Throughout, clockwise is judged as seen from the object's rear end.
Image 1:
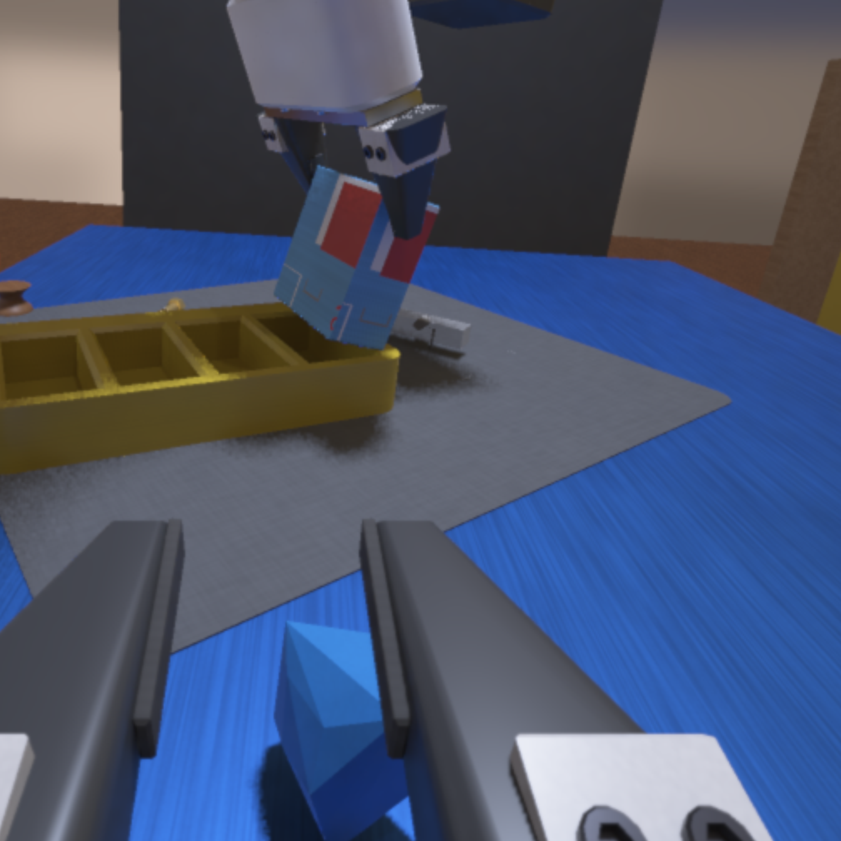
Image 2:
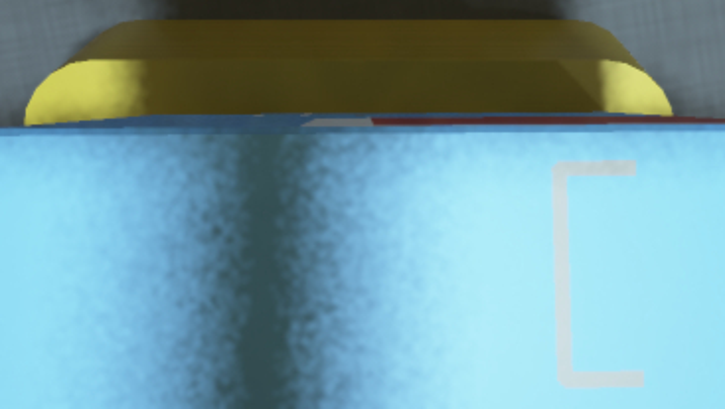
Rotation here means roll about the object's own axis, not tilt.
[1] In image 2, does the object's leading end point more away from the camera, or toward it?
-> Away

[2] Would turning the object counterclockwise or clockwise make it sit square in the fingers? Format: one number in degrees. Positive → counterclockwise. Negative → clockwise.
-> -0.3
